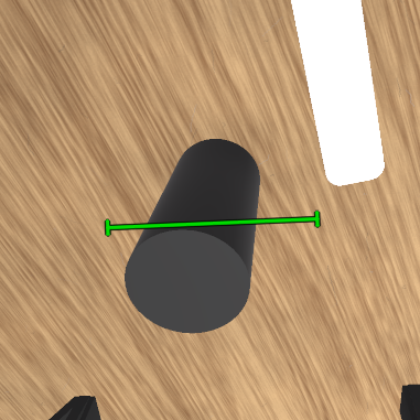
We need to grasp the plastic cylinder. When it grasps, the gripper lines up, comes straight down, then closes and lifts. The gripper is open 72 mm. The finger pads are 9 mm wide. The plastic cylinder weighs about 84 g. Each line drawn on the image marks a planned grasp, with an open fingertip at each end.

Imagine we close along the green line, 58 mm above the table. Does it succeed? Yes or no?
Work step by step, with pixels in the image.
Open fingertips: (107, 227) and (317, 218)
Way in: clear.
The fingers overlap it by 25 mm from their tips.
Width at the pads: 37 mm
Once gripped, the pads press on it about 15° from head-on.
Weight: about 84 g
Center of mass: (205, 221), 7 mm horizontally from the middle of where it's gripped
The pads can hold that.
Answer: Yes
